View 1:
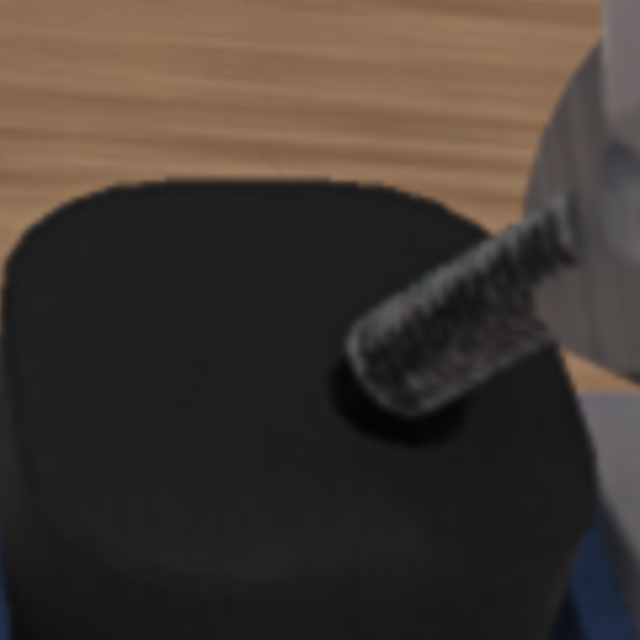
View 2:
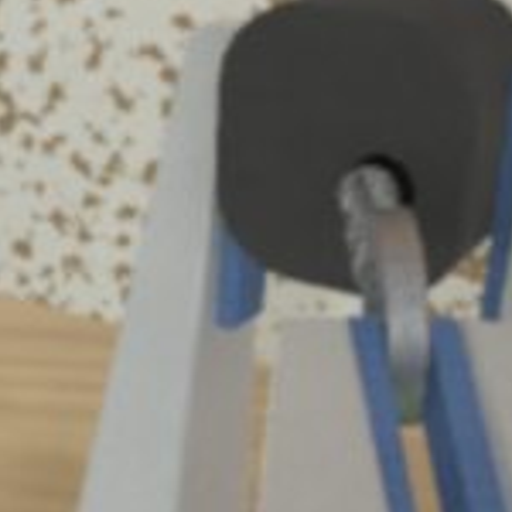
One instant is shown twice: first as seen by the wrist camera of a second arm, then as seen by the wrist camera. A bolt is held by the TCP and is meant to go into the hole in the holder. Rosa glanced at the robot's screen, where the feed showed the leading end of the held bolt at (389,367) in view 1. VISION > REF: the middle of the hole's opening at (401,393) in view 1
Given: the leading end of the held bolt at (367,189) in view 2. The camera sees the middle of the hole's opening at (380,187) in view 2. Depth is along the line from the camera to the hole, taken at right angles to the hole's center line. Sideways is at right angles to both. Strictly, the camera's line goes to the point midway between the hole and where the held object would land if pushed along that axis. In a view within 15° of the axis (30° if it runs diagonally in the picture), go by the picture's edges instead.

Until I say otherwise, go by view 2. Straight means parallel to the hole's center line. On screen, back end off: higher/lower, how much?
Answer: Lower, 14°
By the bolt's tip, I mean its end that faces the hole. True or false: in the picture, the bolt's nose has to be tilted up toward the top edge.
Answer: False
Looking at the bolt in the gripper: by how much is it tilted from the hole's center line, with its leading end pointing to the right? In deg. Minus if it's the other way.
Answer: -30
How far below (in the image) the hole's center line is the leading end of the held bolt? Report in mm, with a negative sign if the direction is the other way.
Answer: 0
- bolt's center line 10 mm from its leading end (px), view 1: (566,262)
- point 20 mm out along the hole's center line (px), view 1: (504,13)
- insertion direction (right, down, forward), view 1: [0.00, 0.70, 0.71]
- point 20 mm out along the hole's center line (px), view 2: (280,263)
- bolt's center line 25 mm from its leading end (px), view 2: (405,379)
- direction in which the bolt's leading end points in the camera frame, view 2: [0.02, -0.65, 0.76]
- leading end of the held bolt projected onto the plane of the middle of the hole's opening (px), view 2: (373,184)
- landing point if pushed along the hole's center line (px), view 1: (383,390)
